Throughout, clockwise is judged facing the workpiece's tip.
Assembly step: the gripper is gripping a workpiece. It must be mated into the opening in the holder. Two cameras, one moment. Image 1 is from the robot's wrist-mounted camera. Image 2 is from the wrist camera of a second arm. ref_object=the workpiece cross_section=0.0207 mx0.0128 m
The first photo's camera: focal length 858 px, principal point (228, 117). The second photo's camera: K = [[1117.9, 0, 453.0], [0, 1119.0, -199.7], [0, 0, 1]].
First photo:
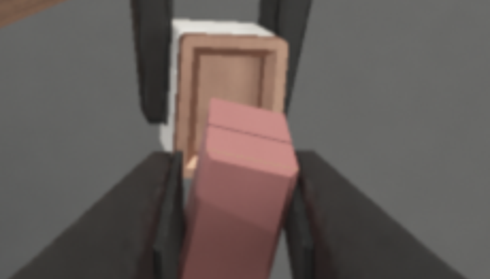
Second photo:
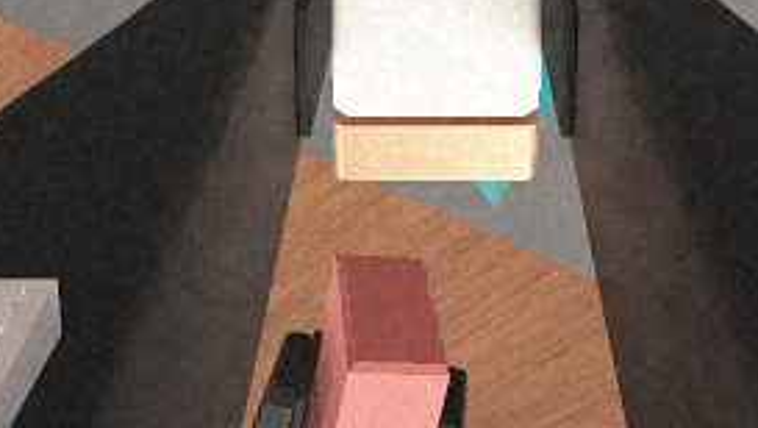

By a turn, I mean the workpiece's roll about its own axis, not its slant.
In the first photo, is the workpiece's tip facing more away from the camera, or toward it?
away
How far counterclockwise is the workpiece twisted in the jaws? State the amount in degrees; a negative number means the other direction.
+14
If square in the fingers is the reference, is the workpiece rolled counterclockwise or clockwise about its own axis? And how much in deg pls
14 deg counterclockwise
